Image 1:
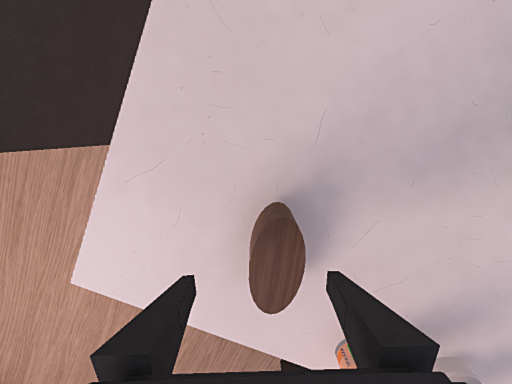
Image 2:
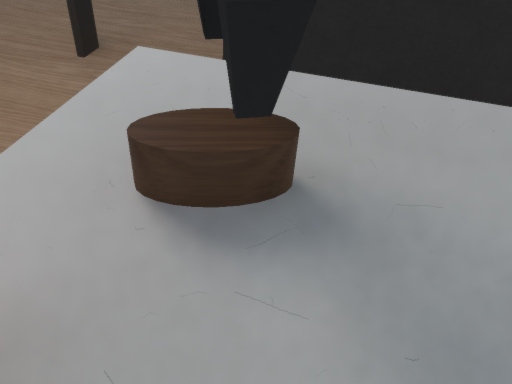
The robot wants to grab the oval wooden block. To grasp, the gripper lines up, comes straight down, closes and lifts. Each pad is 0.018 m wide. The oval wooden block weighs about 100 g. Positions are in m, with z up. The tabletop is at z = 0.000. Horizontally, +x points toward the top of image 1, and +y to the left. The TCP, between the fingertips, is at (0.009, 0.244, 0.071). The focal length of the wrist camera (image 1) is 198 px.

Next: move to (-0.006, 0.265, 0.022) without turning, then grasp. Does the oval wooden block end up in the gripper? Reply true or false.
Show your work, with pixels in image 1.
Open fingertips: (190, 261) and (287, 259)
Their height above the table: 0.022 m
Way in: a finger hits the oval wooden block at (291, 279).
Answer: false
